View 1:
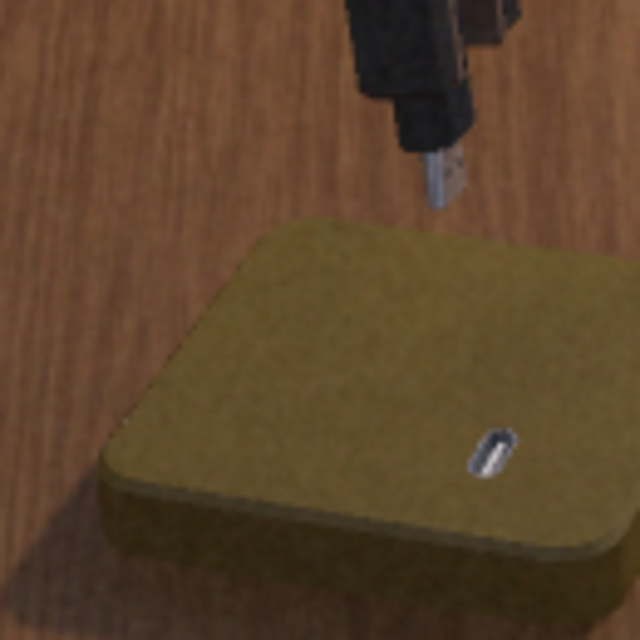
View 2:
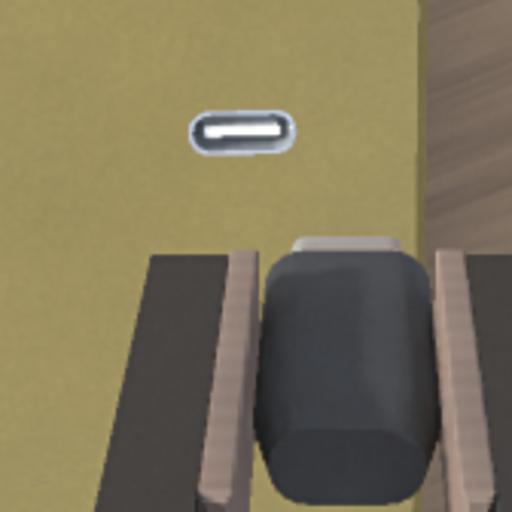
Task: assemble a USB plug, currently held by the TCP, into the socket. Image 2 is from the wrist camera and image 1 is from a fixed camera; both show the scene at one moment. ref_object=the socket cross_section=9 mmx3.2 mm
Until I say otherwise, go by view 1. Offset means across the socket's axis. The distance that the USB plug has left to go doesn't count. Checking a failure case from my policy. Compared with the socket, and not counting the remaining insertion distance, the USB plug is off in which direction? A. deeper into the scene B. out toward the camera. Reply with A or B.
B

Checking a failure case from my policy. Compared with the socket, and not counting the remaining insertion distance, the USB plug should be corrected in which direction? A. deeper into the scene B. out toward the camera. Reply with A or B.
A

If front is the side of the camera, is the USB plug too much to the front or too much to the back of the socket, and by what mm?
Too much to the front, 3.1 mm.

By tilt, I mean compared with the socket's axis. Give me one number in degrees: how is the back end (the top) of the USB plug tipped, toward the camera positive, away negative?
-11°

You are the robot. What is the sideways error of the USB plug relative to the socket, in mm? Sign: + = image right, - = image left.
-3.6 mm

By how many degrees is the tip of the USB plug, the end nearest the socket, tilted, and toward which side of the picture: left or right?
5° to the right

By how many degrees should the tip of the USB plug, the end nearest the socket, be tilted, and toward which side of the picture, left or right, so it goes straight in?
5° to the left

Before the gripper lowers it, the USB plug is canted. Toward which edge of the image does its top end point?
Left
